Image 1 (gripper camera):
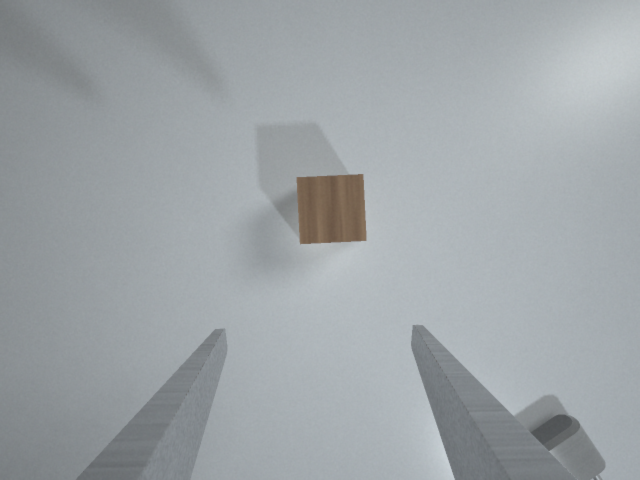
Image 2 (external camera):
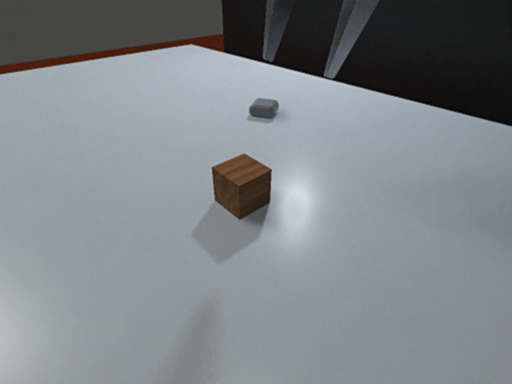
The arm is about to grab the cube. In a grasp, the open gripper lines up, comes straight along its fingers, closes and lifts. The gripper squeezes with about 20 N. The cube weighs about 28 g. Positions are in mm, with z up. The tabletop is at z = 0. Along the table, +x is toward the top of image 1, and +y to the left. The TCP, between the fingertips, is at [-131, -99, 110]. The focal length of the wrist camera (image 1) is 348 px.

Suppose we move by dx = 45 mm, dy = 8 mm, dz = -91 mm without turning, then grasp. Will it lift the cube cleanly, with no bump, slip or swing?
No

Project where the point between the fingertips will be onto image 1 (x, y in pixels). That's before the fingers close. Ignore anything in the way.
[304, 216]

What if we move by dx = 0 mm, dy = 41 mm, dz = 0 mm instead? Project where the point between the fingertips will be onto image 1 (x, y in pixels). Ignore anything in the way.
[192, 337]

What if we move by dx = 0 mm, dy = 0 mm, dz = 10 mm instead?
[319, 346]

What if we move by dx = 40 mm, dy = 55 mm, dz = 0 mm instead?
[147, 212]
